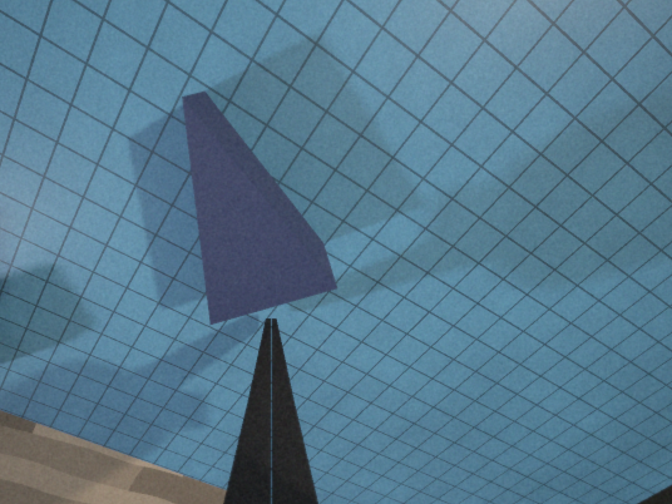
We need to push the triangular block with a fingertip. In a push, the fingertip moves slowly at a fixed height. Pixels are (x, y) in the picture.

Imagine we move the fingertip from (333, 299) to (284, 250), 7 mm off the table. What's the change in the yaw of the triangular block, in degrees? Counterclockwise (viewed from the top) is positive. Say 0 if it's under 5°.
0
